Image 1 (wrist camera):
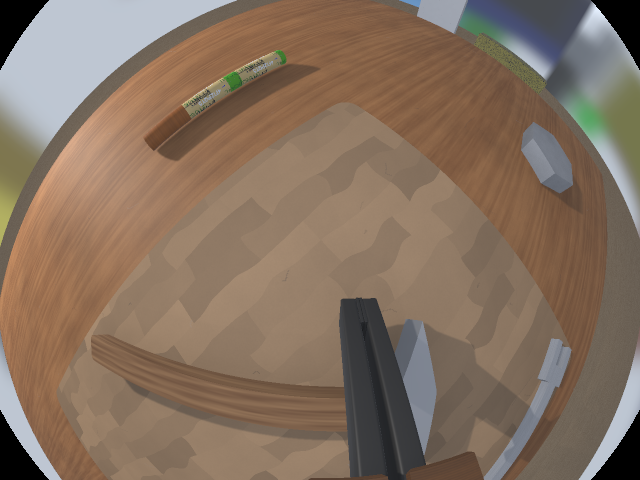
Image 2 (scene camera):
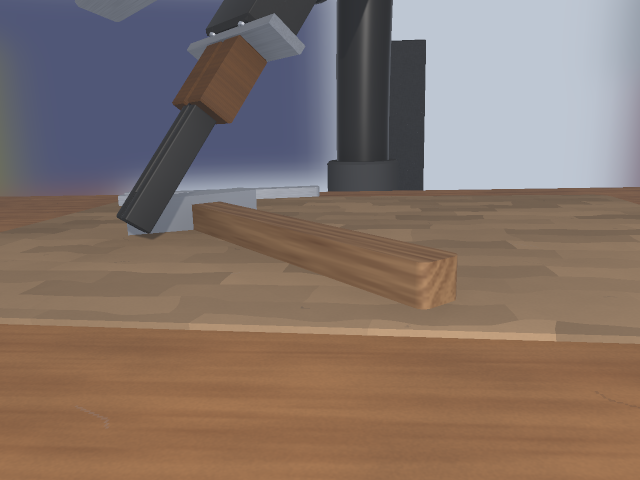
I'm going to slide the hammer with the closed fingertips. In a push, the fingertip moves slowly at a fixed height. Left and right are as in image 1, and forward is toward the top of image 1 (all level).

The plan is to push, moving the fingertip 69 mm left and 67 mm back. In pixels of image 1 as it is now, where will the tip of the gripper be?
(218, 427)

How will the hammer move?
It slides, and turns counterclockwise by about 25° (seen from above).

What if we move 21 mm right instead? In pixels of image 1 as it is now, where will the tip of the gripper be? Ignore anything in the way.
(400, 308)

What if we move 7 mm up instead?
(359, 311)
